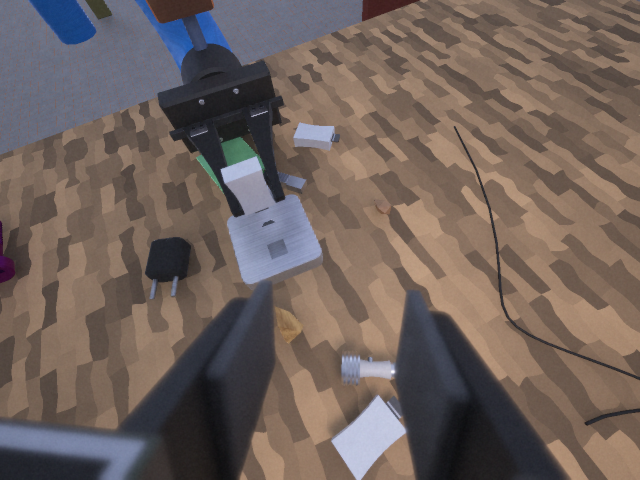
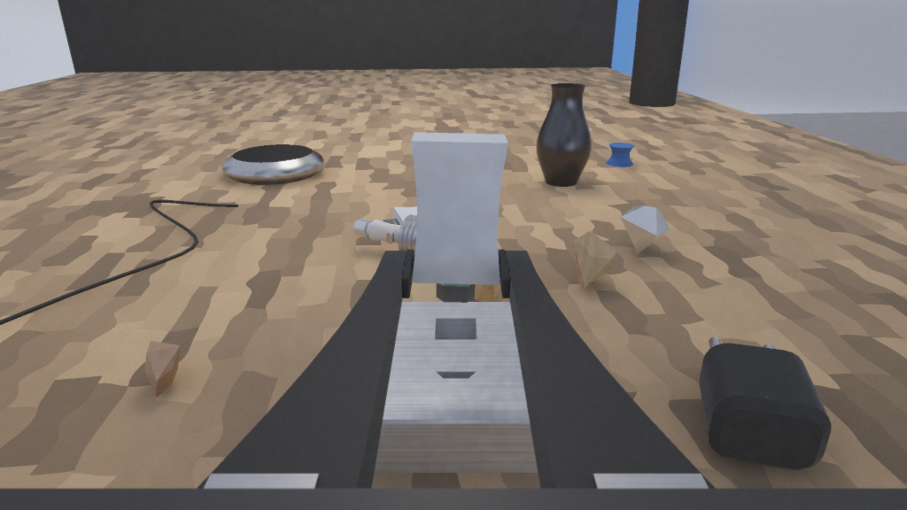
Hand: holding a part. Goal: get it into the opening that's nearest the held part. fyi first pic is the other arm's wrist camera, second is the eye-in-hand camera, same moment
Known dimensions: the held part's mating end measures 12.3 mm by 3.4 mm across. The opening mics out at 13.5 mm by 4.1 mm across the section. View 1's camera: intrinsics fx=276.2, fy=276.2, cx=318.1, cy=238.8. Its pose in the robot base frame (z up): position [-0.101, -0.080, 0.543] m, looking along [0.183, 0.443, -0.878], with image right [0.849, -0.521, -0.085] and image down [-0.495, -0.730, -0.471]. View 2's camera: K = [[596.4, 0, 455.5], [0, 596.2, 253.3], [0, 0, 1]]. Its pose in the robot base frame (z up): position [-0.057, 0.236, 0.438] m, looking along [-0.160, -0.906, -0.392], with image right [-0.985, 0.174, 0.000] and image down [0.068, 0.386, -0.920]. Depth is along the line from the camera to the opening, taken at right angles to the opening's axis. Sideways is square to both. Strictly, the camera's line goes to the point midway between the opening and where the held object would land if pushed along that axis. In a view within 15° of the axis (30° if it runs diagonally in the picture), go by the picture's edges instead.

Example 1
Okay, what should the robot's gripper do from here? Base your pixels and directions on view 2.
Shift the part 2.9 mm towards the camera. Then guide it straight in.
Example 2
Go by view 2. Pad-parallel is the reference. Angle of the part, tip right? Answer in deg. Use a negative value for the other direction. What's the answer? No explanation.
-1.3
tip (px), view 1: (261, 209)
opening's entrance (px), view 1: (268, 222)
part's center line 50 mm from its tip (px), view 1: (241, 171)
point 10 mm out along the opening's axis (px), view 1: (265, 217)
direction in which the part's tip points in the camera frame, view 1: [0.10, 0.44, 0.89]
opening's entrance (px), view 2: (455, 374)
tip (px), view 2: (455, 300)
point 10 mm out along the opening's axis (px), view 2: (455, 348)
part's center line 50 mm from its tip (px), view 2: (459, 143)
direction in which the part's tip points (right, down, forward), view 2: [-0.02, 0.93, 0.37]
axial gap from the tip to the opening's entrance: 26.2 mm
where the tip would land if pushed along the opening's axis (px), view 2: (455, 369)
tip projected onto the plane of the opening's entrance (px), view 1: (269, 225)
